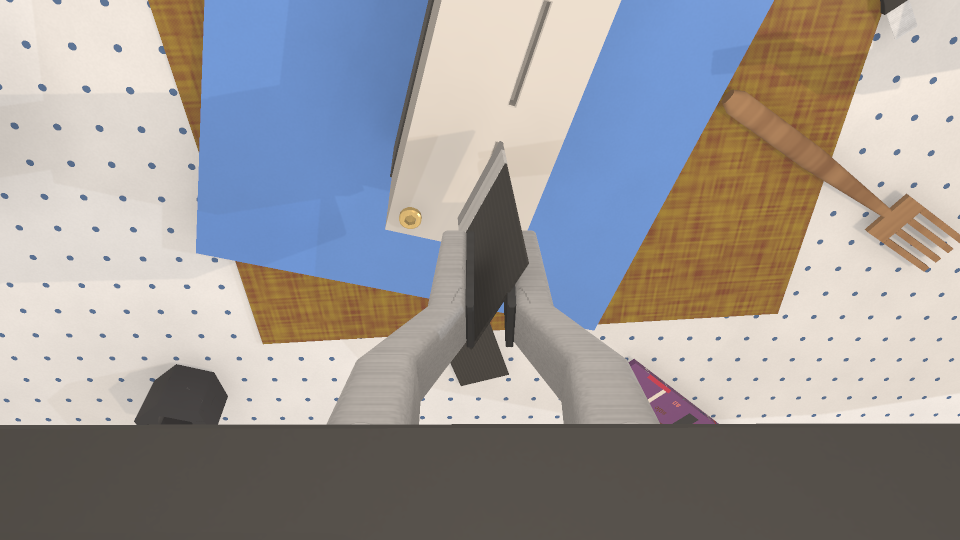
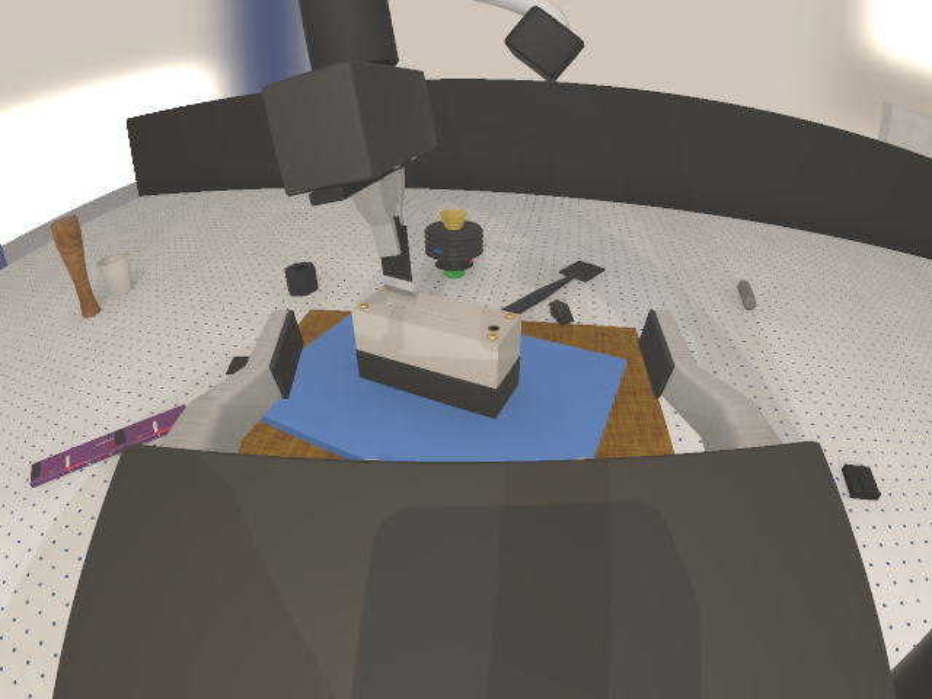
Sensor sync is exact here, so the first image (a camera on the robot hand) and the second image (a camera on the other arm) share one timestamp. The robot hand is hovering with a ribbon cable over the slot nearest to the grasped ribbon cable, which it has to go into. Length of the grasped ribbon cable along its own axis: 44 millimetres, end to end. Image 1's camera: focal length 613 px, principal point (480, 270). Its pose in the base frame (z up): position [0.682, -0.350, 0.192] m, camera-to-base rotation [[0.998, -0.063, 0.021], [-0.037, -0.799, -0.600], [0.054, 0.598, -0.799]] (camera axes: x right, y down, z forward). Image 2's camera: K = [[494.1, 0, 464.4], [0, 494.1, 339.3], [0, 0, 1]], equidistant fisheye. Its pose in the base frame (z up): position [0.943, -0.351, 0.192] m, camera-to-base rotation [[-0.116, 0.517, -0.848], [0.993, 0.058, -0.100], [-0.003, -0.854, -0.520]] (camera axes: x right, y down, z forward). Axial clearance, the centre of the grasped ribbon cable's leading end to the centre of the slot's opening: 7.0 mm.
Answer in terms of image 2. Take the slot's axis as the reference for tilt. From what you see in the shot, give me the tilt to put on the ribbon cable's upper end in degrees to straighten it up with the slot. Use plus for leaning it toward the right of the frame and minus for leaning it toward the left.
3°

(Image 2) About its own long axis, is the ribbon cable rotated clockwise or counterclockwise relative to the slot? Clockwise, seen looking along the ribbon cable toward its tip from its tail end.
clockwise

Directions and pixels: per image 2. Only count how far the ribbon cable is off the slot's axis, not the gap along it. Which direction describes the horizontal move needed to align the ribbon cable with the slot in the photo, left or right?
Left

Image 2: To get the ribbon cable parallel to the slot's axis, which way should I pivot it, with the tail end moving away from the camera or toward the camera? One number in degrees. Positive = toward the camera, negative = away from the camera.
0

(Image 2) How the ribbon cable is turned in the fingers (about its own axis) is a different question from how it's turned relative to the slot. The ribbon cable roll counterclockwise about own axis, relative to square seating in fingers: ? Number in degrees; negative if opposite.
-26

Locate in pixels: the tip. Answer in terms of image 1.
(479, 181)

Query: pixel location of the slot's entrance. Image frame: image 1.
(484, 185)

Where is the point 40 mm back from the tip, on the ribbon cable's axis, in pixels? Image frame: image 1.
(495, 293)

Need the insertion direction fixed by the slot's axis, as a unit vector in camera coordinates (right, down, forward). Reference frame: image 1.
[-0.05, -0.60, 0.80]

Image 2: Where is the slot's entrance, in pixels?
(391, 304)

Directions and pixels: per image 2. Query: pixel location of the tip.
(399, 293)

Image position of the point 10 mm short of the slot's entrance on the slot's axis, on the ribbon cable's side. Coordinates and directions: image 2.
(390, 289)

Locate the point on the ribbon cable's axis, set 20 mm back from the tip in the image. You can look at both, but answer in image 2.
(395, 262)

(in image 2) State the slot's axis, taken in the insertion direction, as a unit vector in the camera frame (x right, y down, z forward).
[0.00, 0.85, 0.52]

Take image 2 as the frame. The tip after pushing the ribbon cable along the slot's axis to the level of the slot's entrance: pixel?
(400, 304)

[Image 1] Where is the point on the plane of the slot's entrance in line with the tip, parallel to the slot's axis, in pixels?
(477, 167)

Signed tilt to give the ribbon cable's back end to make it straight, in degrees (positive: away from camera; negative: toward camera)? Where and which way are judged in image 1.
-3°

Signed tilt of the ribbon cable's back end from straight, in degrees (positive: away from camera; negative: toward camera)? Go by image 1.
+3°
